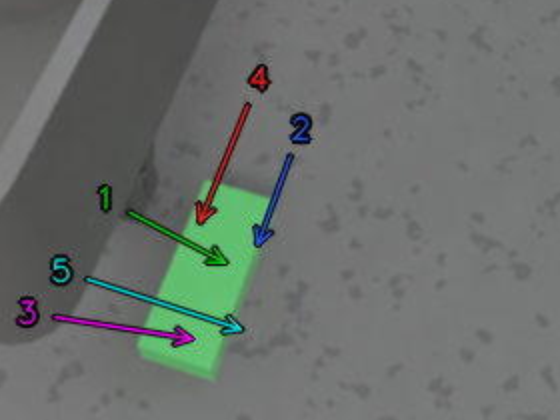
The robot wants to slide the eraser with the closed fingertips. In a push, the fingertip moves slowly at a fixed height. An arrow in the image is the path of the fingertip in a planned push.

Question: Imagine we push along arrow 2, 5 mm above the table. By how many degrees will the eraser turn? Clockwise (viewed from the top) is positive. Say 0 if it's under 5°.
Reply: 7

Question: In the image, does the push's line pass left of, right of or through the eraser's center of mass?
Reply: Right of it

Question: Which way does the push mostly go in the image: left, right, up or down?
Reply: down

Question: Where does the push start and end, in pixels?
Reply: From (290, 155) to (257, 244)
